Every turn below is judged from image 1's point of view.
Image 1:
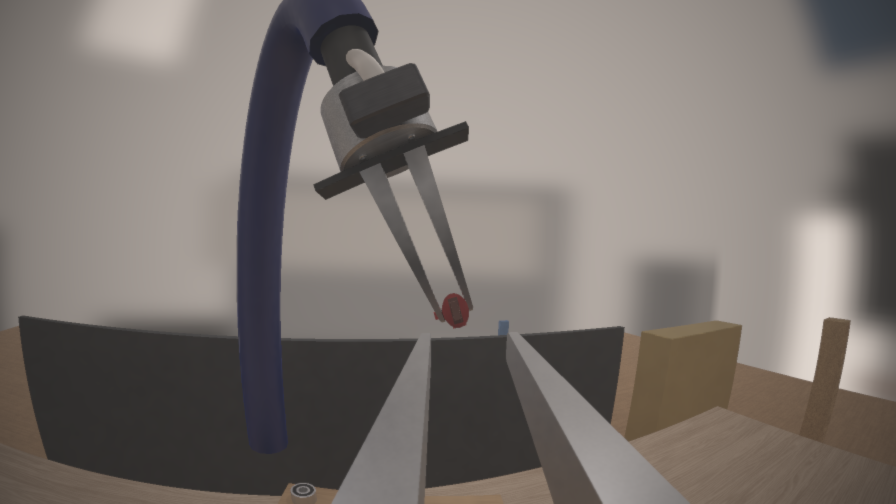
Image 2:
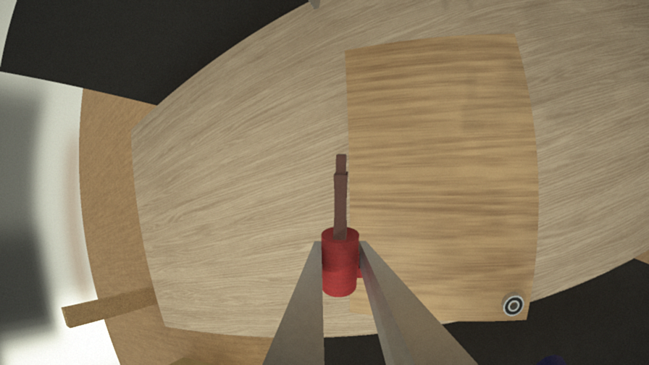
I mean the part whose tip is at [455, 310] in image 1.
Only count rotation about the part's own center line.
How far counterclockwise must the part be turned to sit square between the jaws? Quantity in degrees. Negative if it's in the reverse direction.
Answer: 7.4
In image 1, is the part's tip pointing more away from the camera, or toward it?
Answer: Toward
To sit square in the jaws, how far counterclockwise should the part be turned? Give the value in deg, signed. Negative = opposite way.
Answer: 7.4
